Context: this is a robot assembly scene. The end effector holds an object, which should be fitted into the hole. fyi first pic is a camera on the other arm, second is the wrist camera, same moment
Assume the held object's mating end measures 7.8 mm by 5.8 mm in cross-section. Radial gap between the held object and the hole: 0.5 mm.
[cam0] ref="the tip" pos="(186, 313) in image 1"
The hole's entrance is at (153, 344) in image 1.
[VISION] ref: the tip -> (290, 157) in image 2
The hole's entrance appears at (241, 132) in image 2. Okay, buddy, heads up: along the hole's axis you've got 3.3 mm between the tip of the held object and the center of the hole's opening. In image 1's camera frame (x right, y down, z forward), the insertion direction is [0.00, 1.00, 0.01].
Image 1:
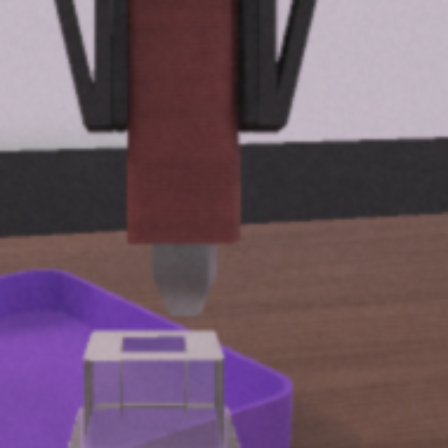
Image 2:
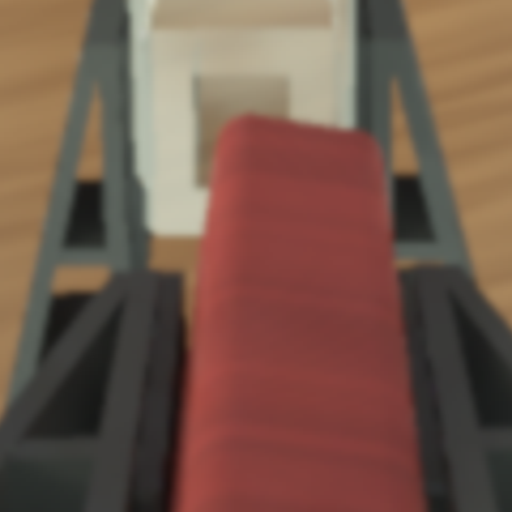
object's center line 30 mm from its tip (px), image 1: (184, 30)
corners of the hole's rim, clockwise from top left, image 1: (122, 336), (184, 336), (187, 352), (119, 352)
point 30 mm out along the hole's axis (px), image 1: (153, 59)
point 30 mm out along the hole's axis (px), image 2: (230, 380)
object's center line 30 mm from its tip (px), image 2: (290, 401)
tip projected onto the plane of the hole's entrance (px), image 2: (289, 135)
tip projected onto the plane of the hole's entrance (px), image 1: (186, 344)

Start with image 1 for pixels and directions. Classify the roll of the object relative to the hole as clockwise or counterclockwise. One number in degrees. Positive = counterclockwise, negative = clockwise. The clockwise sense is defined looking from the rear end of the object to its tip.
-10

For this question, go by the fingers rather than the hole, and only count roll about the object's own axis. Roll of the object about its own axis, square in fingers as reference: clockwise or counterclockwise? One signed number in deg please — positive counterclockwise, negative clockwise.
-10

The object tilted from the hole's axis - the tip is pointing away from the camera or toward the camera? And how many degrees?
toward, 2°

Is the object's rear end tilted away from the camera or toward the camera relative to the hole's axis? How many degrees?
away, 2°

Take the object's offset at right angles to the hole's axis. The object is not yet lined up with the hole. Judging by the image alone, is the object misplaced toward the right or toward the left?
Toward the right

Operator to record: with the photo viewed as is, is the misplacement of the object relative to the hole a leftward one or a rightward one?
Rightward

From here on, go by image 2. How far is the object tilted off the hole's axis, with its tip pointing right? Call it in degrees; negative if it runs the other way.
0
